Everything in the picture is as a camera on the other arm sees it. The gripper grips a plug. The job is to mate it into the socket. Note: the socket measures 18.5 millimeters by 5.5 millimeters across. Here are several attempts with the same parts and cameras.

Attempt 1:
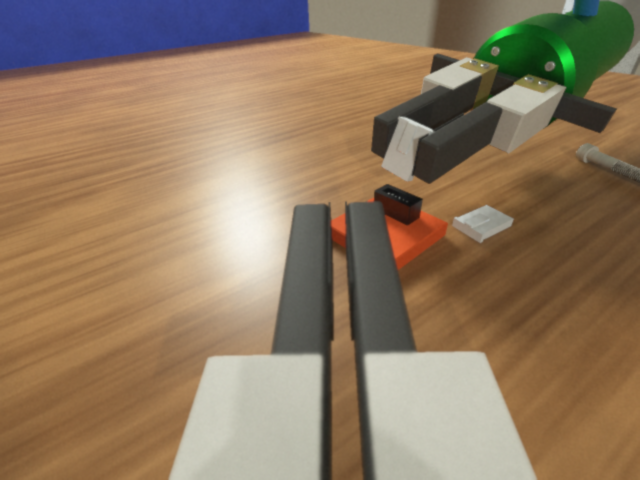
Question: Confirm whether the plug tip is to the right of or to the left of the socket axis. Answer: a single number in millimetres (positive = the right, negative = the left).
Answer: -2
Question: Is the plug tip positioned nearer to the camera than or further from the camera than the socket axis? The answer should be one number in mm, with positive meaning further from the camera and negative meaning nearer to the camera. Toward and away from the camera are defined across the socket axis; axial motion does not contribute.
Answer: 2

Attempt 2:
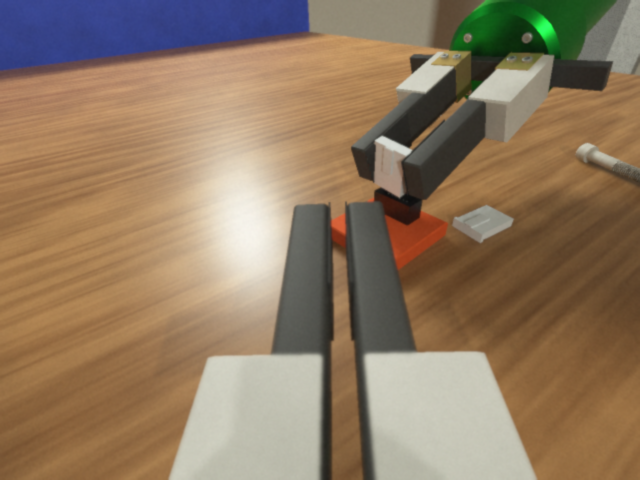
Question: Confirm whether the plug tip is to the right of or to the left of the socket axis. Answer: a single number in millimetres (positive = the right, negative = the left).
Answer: -5
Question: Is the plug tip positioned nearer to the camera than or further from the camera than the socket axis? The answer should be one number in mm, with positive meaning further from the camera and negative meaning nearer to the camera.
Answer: 1

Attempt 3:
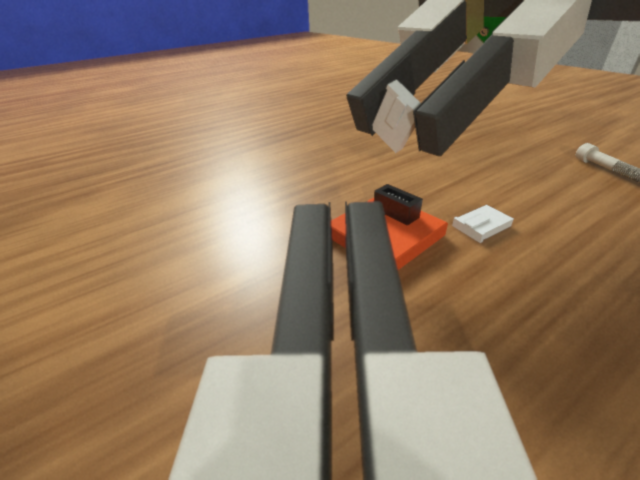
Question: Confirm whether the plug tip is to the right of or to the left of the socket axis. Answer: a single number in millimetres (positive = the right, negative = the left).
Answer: -8

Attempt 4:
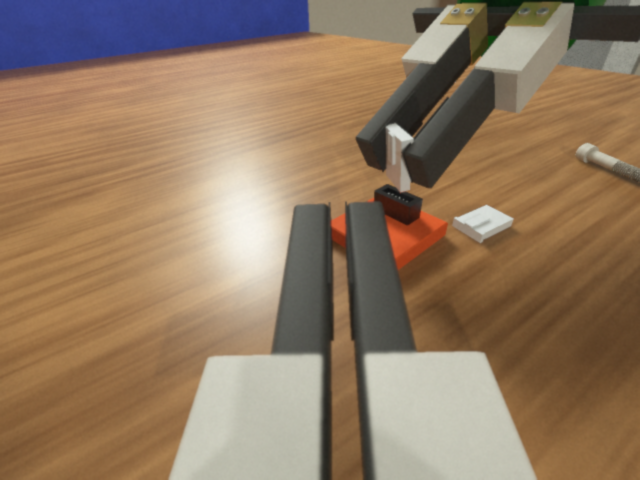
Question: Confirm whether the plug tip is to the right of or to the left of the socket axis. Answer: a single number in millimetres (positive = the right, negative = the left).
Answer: -1
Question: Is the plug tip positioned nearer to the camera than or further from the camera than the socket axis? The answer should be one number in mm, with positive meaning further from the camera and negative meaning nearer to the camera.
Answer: -9

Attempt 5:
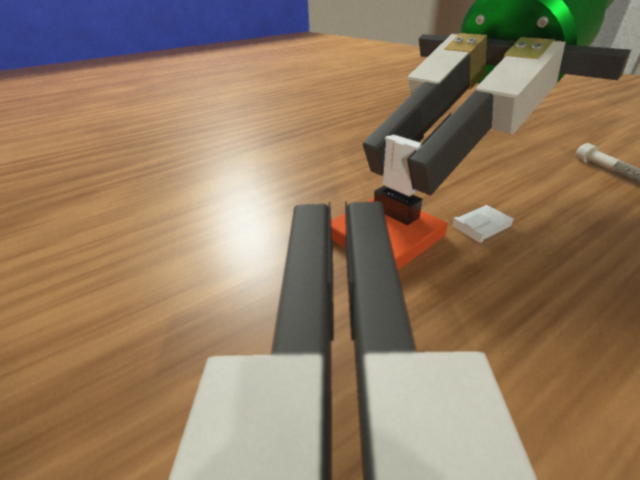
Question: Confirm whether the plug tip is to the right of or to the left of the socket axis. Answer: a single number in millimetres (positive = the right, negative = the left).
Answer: 0
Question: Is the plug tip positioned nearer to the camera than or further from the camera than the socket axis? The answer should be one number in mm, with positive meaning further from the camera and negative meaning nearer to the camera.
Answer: 0

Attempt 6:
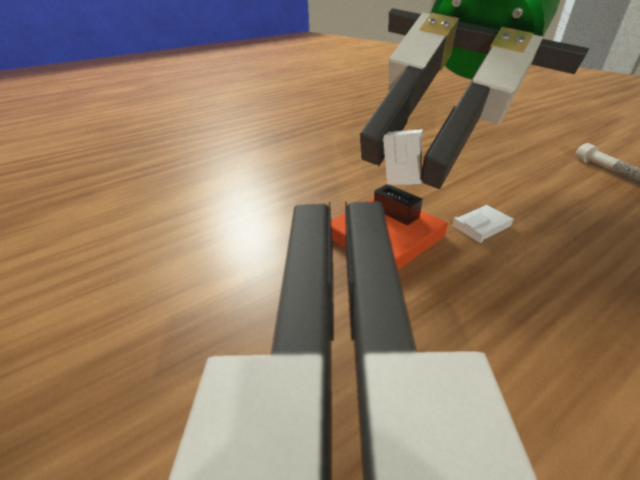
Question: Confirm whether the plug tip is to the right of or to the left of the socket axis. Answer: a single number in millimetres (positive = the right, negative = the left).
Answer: 3
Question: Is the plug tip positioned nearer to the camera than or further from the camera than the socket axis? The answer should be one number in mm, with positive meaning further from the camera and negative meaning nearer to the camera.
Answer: 2

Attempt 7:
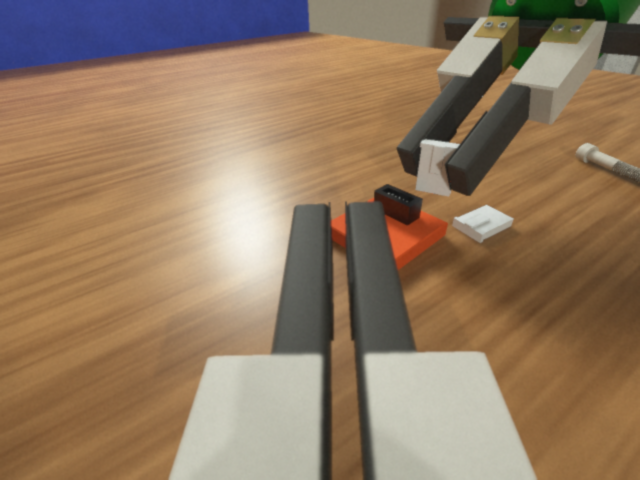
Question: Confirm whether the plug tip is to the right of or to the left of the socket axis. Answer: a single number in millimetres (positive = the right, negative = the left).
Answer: 18
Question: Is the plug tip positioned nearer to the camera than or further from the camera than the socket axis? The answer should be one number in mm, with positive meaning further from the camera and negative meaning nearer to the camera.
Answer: 6

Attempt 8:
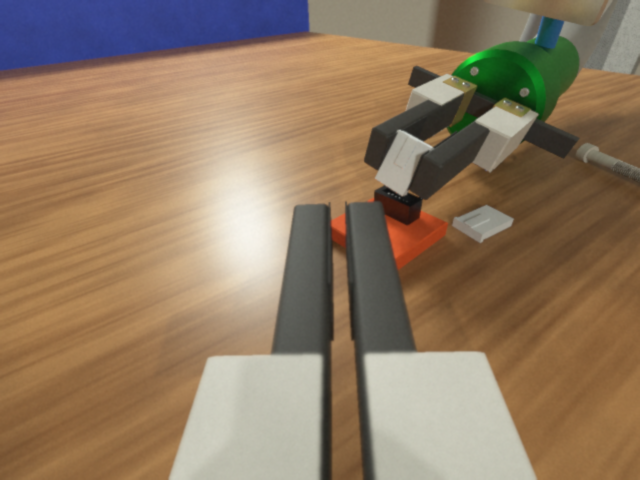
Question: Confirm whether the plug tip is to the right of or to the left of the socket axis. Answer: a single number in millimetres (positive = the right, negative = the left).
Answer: -5
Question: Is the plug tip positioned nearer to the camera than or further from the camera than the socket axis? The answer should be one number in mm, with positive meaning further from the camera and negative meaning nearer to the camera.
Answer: -5
